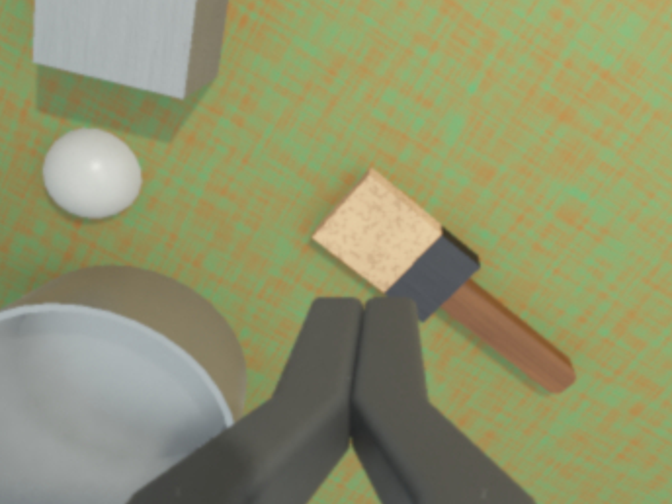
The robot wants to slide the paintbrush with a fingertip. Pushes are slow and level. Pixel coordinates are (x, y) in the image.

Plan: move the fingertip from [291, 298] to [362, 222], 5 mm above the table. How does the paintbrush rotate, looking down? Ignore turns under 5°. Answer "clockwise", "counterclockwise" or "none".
clockwise
